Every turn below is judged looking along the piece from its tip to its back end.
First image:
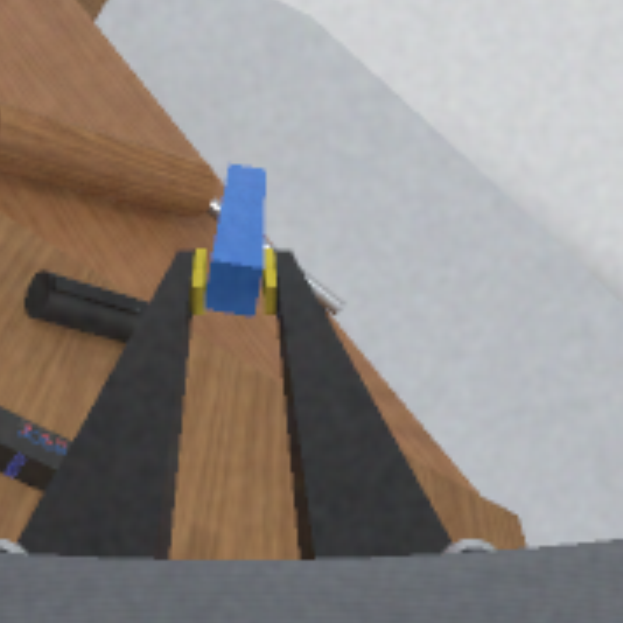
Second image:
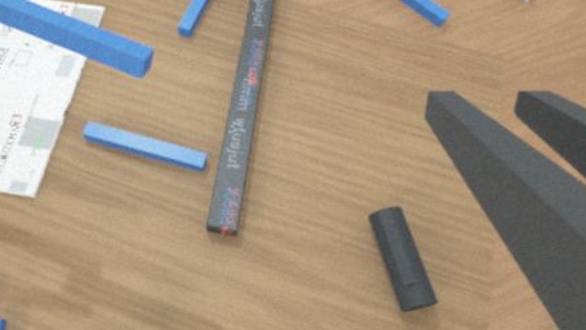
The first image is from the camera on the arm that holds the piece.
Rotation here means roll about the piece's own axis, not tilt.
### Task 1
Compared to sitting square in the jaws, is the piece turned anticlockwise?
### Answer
yes
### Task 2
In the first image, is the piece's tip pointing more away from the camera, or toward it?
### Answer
away
